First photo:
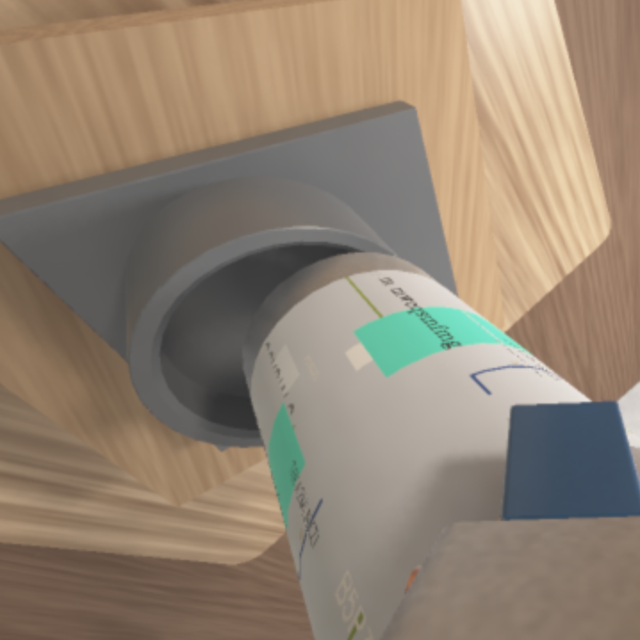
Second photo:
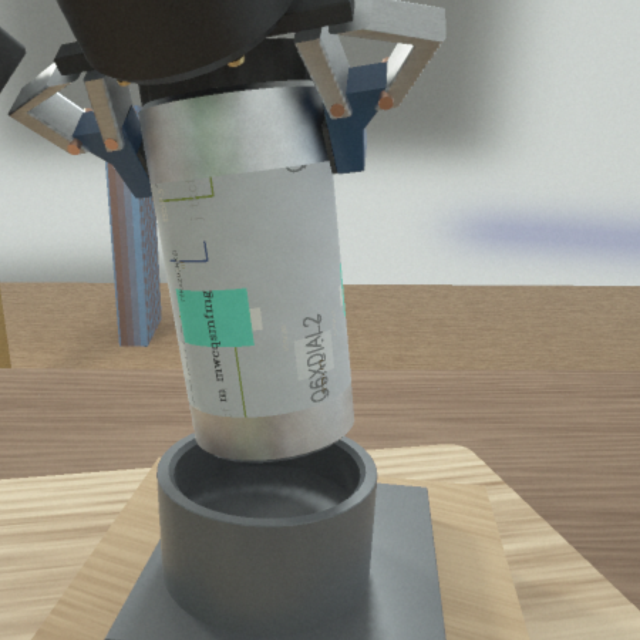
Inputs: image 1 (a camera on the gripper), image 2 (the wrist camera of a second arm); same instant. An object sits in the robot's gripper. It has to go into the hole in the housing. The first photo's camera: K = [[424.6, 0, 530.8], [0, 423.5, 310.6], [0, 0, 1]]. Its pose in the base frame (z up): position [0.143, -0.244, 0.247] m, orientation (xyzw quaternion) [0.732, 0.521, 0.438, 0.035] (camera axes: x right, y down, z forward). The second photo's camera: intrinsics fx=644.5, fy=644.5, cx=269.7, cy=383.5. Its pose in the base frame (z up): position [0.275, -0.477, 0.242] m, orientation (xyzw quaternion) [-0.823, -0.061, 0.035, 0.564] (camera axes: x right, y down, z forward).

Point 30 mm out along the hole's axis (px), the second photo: [267, 394]
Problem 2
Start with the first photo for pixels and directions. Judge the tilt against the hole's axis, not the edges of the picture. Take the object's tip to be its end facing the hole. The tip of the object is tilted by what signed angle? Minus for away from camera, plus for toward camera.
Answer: -8°
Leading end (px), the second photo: [275, 428]
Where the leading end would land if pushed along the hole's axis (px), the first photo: [349, 329]
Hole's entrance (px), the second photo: [267, 464]
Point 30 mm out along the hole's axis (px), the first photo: [334, 405]
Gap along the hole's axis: 9 mm
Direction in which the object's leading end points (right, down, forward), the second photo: [0.12, 0.94, 0.33]
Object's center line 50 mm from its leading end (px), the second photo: [259, 310]
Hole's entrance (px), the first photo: [305, 348]
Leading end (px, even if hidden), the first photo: [358, 343]
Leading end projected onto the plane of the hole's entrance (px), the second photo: [274, 447]
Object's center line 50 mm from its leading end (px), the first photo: [420, 430]
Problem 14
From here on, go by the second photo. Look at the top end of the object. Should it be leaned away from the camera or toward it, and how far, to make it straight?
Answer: Toward the camera, 2 degrees
